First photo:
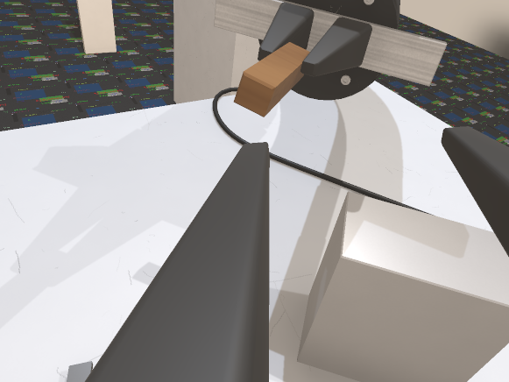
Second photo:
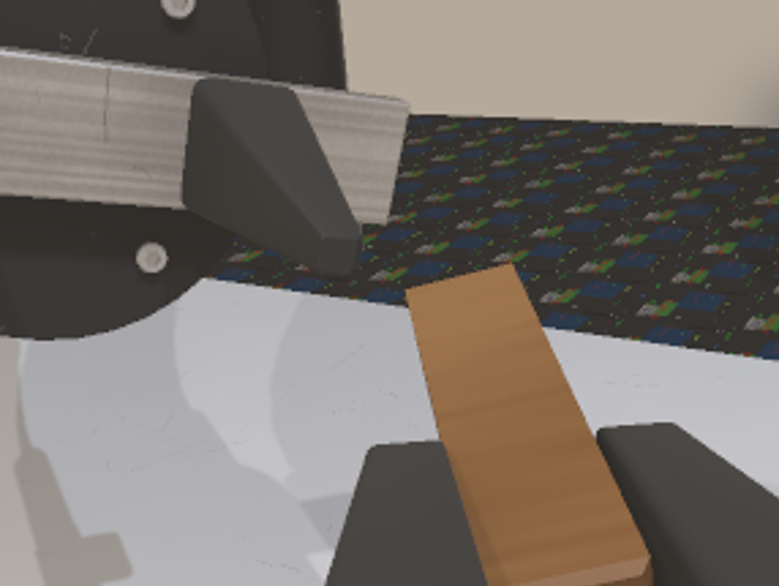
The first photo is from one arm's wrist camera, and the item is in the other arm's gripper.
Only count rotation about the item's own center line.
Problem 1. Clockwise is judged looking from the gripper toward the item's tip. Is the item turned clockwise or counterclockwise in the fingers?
counterclockwise
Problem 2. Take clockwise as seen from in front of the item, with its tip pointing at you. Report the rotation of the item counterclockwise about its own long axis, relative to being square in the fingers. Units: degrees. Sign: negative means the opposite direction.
-10
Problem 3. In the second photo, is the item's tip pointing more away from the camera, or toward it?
away
